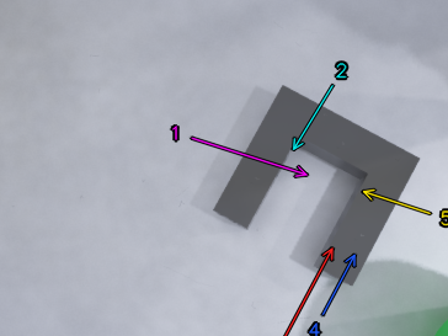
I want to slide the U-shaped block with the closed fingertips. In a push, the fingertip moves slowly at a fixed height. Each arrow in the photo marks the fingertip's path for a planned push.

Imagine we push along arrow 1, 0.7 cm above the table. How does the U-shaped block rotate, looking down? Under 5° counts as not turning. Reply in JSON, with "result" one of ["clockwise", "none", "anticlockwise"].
{"result": "none"}
